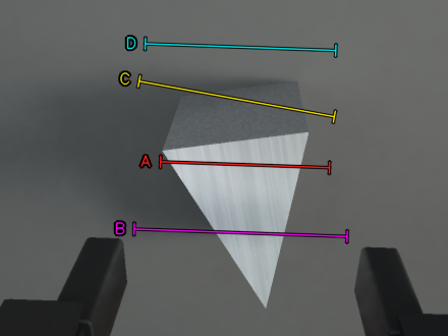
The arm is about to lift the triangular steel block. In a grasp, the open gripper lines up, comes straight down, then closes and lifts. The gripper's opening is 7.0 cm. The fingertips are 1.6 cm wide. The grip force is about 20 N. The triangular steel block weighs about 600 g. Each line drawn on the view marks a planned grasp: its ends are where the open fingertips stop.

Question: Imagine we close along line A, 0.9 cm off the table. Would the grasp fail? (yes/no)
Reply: no
